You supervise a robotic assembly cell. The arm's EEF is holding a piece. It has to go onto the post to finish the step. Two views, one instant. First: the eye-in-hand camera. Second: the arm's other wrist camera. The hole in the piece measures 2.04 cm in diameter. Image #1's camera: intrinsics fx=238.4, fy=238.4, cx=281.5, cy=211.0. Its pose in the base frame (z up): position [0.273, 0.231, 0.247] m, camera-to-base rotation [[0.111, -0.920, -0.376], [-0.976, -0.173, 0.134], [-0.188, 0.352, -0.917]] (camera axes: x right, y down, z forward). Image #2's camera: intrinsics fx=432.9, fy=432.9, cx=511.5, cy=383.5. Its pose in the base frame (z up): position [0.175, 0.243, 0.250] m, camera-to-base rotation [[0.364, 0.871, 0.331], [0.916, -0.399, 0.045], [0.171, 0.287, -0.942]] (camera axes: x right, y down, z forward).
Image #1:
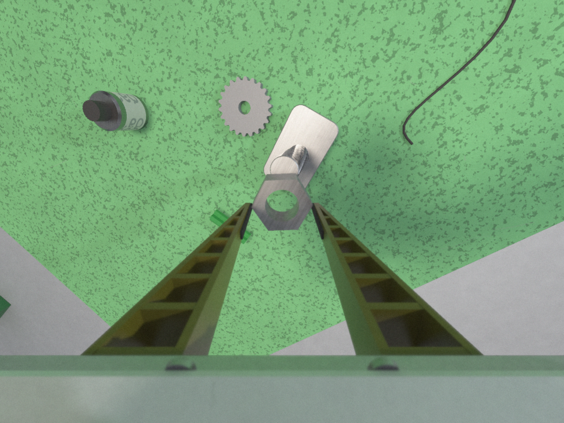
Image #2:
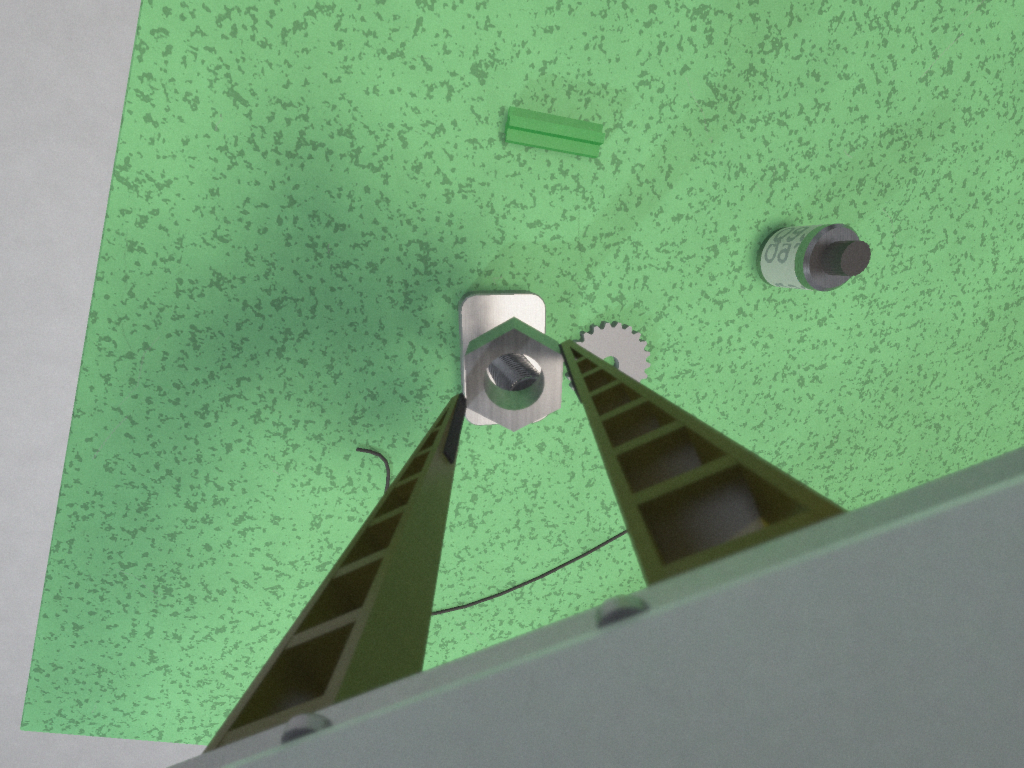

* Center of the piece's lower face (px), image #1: (282, 197)
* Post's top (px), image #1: (284, 170)
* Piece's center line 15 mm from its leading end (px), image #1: (282, 205)
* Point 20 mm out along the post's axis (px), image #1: (277, 177)
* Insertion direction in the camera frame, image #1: [0.19, -0.35, 0.92]
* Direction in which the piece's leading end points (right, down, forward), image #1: [0.00, -0.37, 0.93]
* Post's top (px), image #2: (531, 401)
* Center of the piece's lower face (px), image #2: (513, 365)
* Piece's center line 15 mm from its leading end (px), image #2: (513, 380)
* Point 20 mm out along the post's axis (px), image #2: (543, 419)
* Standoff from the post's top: 3.6 mm
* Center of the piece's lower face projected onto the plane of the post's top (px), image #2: (512, 363)
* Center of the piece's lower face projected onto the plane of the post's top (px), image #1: (283, 195)
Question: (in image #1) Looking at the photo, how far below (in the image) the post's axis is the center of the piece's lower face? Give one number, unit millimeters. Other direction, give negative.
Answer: 17.2
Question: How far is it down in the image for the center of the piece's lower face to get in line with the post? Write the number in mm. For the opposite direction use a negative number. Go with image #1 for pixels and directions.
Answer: -17.2
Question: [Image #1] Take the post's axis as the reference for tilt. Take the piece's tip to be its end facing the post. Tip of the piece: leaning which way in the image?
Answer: Left
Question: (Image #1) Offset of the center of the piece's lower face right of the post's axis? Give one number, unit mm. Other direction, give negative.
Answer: -0.7
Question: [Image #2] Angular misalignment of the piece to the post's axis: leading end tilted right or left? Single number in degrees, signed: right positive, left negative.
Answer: 9.8
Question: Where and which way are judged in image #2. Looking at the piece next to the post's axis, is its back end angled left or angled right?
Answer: Left
